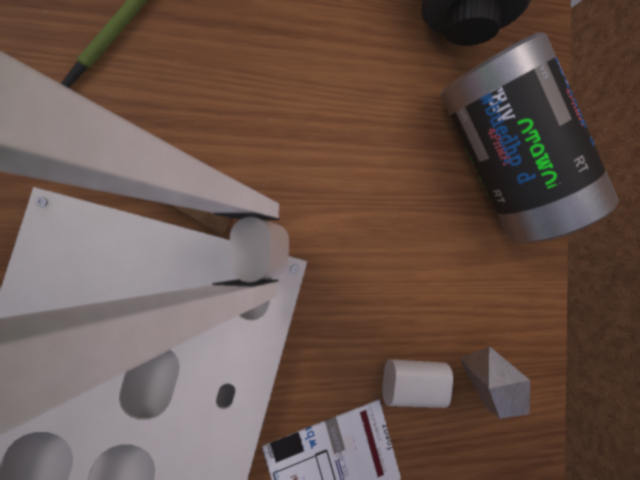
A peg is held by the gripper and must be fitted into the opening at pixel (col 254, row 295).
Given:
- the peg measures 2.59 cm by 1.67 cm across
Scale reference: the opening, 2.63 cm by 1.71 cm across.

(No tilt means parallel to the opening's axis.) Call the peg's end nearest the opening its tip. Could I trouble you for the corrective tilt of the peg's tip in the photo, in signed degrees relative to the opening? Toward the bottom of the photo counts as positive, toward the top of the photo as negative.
-2°
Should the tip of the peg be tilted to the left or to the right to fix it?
The tip should be tilted to the left.
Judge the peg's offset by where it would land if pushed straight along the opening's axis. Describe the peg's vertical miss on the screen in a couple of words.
Too far up
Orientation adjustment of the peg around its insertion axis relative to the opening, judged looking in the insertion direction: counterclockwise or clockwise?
clockwise
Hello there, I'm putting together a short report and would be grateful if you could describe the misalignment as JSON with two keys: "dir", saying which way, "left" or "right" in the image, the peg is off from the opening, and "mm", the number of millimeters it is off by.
{"dir": "right", "mm": 8}
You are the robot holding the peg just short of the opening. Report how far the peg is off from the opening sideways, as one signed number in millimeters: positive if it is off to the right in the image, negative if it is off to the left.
+8 mm
